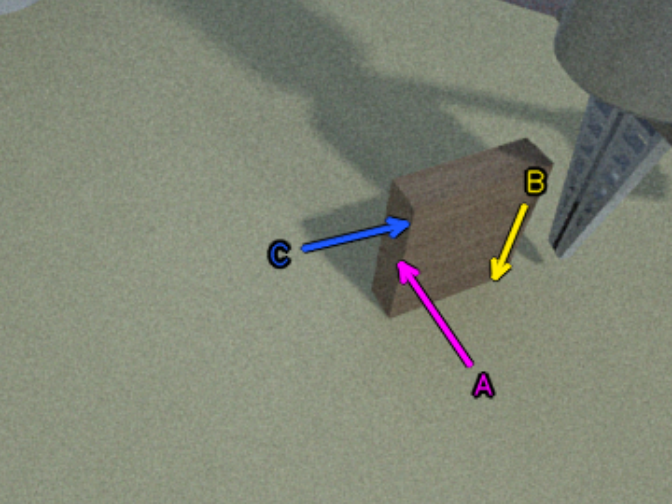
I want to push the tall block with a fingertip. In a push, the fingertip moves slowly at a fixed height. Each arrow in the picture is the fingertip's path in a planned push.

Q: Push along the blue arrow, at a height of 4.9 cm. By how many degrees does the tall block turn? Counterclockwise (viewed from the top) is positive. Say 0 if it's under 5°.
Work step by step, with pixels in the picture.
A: The push goes from [304, 248] to [405, 224].
In the picture, it goes mostly right.
The center of mass is at [454, 232]. Projected to the push's height, it's at [461, 211].
The push's line passes through the center of mass.
Pushing right, through the center of mass, slides it with almost no turn.
Answer: 0
